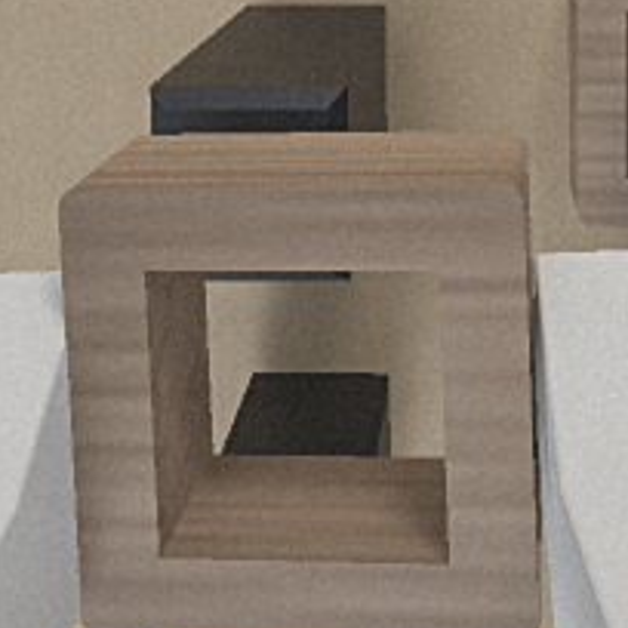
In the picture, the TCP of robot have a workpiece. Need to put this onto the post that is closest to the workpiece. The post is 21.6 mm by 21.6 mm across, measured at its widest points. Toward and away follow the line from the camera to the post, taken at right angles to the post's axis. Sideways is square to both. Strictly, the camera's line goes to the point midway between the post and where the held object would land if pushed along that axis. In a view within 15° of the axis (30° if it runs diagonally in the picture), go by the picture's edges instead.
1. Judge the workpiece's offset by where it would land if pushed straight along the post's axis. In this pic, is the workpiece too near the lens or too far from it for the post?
Too far
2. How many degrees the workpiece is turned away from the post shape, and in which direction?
2° counterclockwise
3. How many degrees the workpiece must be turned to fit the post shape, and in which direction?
2° clockwise
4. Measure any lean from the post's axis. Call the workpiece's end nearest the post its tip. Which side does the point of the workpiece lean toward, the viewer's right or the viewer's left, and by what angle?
The viewer's right, 3°
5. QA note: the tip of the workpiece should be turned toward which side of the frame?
Left
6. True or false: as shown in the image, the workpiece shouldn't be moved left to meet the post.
False
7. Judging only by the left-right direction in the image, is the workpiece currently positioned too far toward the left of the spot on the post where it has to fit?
No
